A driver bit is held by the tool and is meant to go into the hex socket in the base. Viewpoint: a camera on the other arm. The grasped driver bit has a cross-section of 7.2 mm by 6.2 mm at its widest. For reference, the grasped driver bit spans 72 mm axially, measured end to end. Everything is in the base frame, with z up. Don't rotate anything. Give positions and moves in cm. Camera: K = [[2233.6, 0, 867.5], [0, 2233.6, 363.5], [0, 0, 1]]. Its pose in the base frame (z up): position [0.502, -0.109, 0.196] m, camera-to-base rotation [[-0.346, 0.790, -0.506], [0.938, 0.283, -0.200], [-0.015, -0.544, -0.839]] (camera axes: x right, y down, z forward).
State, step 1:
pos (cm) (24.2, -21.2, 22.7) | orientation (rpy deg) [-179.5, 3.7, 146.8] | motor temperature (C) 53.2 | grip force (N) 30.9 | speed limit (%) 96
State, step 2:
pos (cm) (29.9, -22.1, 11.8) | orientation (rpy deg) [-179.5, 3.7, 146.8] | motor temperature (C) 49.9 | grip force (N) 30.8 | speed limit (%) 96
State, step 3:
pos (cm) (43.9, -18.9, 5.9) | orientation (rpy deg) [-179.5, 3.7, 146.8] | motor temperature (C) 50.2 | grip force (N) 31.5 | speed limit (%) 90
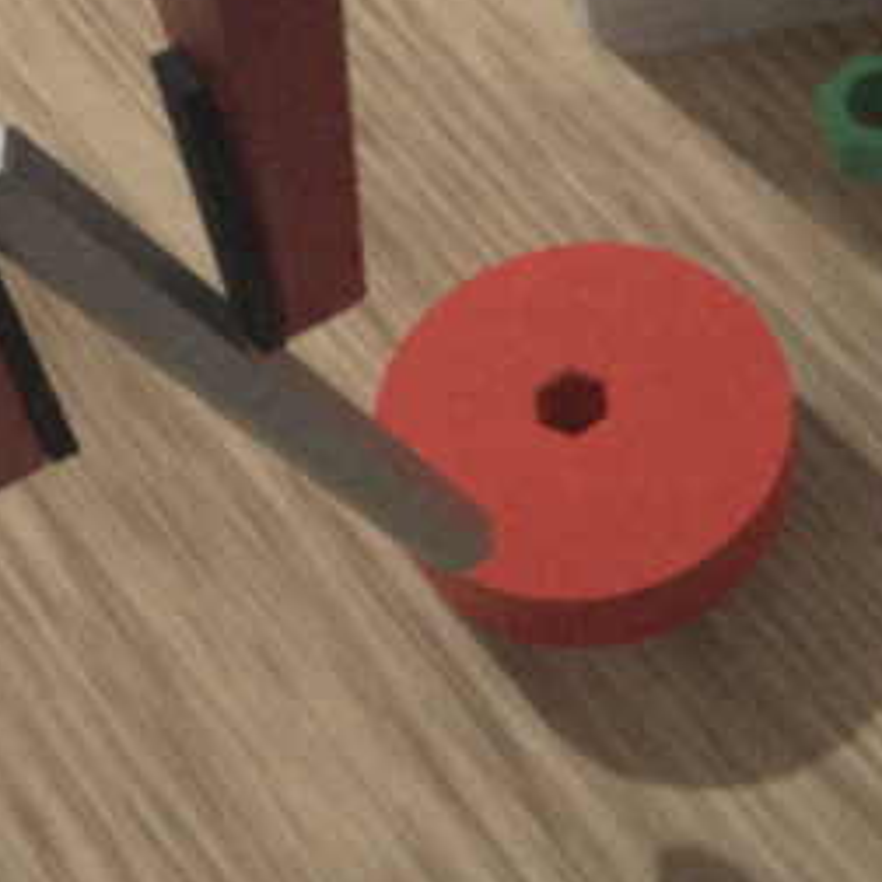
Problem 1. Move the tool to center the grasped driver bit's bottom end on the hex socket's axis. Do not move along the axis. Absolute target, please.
(41.8, -18.9, 5.9)

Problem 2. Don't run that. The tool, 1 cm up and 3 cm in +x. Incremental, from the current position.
(3.0, 0.0, 1.0)
